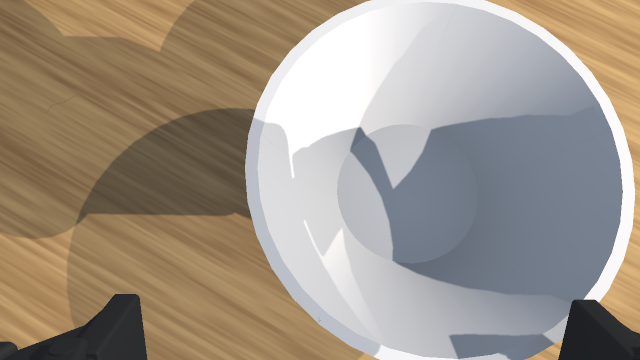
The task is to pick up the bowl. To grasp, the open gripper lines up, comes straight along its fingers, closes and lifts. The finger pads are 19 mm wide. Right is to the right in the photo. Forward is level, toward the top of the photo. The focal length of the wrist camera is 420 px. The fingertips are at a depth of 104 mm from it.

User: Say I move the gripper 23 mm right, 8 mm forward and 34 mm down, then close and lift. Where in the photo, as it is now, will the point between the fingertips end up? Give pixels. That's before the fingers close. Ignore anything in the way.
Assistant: [412, 293]

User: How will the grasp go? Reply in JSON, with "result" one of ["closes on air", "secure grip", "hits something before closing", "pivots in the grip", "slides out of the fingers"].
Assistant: {"result": "slides out of the fingers"}

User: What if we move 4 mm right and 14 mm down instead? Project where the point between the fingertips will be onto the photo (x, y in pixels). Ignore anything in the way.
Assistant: [363, 326]

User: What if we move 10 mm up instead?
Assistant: [360, 339]
